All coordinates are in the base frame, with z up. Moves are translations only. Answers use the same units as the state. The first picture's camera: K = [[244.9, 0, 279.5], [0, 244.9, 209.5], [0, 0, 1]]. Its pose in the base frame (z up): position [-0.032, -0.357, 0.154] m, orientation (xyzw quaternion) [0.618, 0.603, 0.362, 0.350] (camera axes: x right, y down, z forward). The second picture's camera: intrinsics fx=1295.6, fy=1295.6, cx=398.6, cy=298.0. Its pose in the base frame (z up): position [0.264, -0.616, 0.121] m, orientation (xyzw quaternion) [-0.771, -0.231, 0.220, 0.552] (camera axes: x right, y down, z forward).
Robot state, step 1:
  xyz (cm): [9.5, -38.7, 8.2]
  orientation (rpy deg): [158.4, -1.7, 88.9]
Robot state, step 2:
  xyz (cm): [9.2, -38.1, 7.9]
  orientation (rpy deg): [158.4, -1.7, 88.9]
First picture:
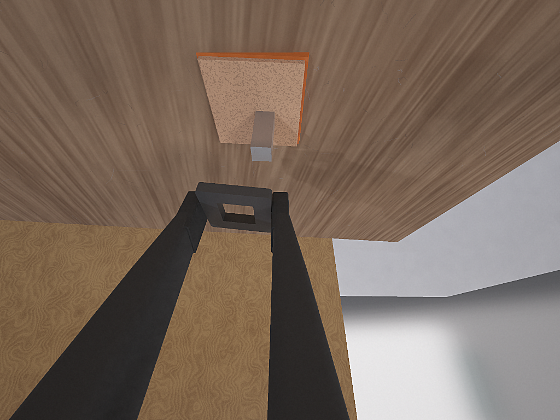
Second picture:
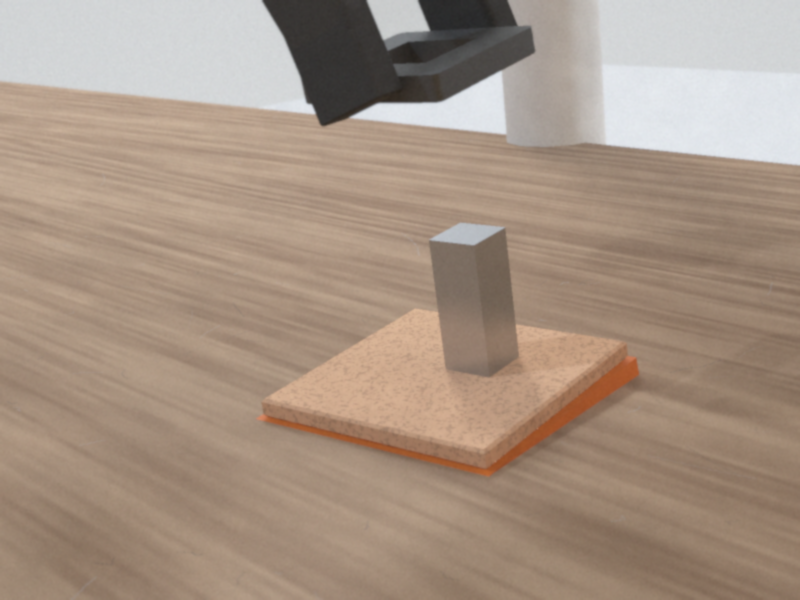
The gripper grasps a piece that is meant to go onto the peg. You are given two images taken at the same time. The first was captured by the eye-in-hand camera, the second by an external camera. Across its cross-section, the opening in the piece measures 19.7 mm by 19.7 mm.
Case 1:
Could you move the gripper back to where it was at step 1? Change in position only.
[0.3, -0.6, 0.3]

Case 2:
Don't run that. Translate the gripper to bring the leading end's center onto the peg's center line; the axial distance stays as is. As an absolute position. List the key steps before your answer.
Now at [9.2, -38.1, 7.9]
Move by [0.1, 0.9, 0.1]
x: 9.2 + 0.1 = 9.3
y: -38.1 + 0.9 = -37.2
z: 7.9 + 0.1 = 8.0
Answer: [9.3, -37.2, 8.0]
